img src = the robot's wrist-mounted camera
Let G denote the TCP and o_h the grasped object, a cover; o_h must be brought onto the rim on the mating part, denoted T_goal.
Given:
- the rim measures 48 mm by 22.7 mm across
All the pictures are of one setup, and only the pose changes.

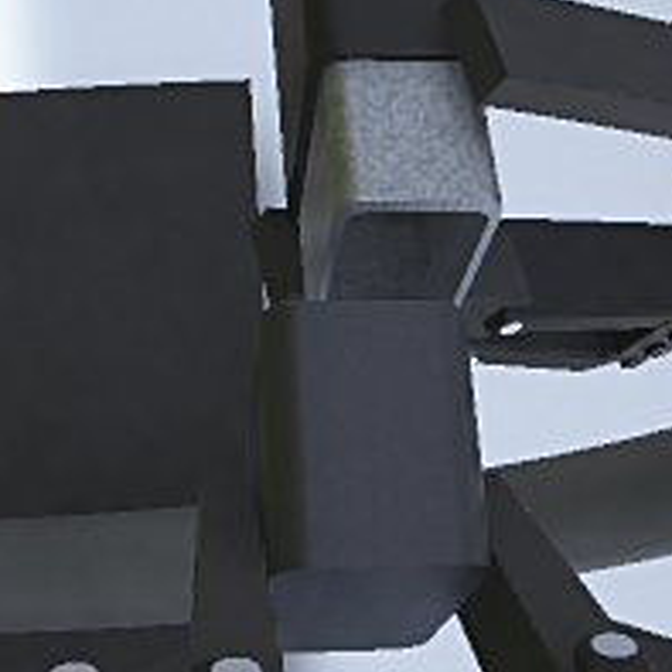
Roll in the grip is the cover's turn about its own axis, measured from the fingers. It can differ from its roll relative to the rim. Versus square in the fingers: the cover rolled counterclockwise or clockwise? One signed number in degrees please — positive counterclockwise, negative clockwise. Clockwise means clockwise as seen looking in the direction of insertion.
0

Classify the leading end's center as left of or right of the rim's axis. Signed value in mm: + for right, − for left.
-9.1

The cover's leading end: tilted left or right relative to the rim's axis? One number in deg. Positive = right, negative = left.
+1

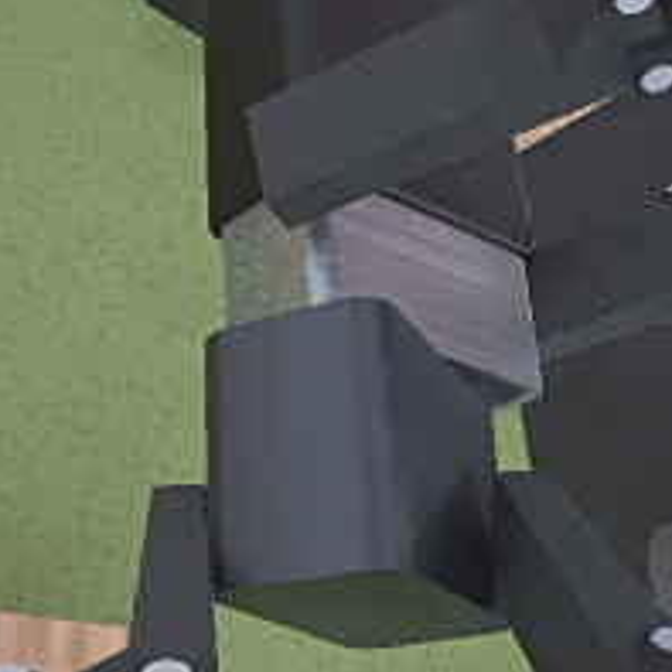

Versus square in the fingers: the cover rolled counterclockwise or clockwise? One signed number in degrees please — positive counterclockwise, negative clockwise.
+30

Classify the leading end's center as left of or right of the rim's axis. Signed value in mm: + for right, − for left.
-4.6

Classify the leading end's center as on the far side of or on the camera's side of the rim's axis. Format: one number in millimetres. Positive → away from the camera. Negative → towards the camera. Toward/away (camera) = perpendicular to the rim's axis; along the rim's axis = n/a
-6.7

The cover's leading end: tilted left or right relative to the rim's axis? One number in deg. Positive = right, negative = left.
+1

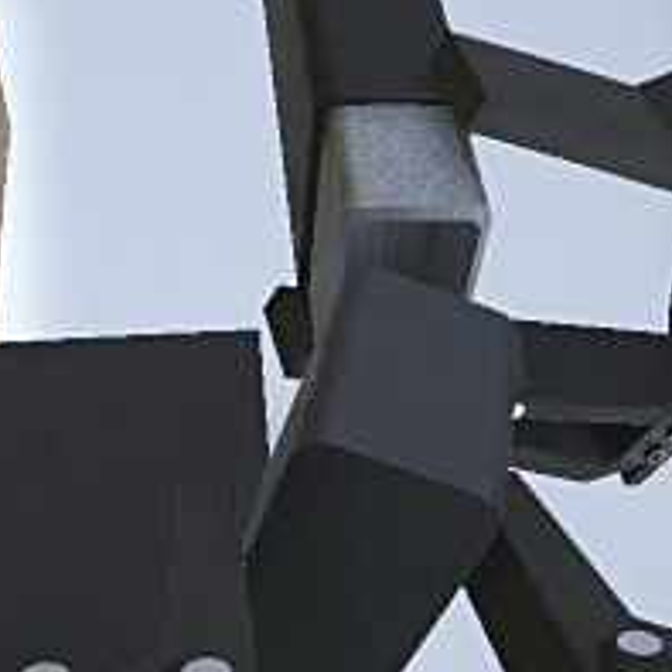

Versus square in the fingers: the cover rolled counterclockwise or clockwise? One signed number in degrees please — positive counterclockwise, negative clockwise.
-13

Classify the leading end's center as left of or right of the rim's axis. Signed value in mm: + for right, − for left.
-5.2

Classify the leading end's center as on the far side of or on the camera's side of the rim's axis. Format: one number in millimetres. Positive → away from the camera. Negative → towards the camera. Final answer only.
-1.6

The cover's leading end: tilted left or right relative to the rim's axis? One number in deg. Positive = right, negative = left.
+15

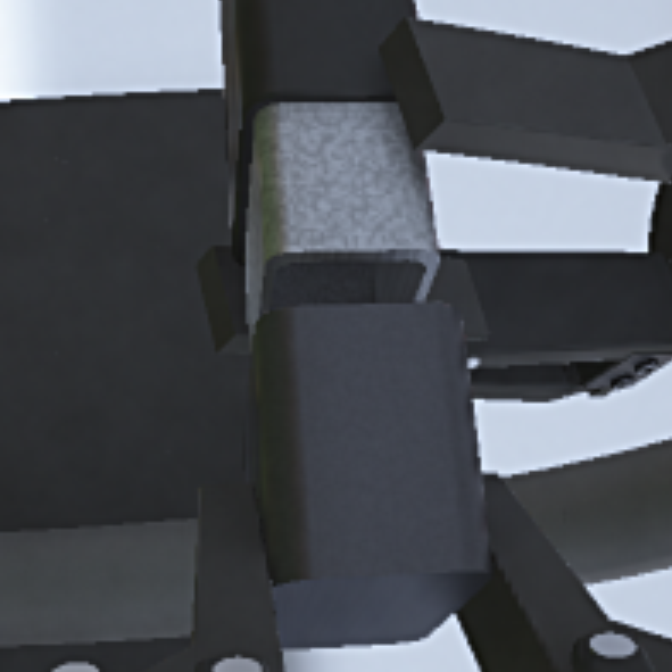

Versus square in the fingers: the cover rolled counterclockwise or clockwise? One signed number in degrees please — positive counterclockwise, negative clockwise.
0

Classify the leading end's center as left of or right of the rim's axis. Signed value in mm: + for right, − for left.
0.0

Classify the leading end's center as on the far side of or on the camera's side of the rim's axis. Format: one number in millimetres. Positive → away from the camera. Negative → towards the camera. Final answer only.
0.0

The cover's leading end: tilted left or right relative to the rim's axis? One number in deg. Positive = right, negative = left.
0

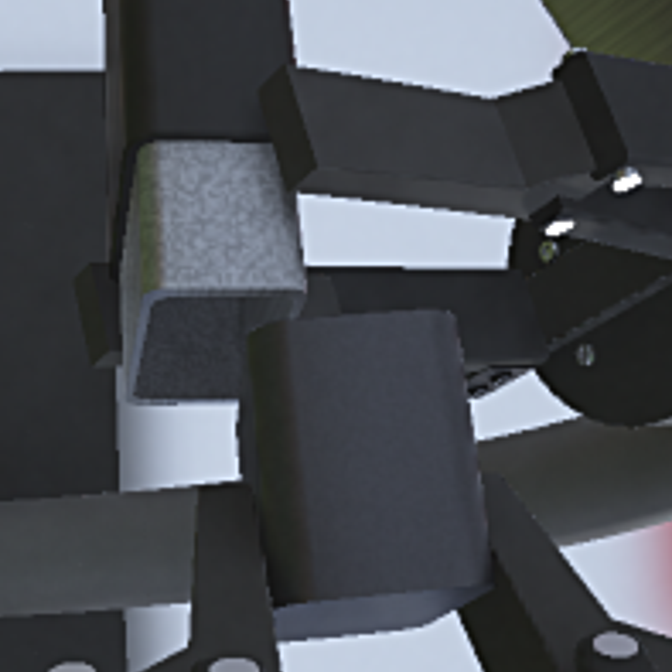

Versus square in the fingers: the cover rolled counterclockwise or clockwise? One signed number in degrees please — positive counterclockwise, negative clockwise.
0

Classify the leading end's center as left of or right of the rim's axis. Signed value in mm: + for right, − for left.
+18.1

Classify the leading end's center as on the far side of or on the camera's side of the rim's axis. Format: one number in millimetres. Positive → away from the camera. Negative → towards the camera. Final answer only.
-11.7

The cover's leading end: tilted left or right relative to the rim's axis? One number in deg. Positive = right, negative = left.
-1
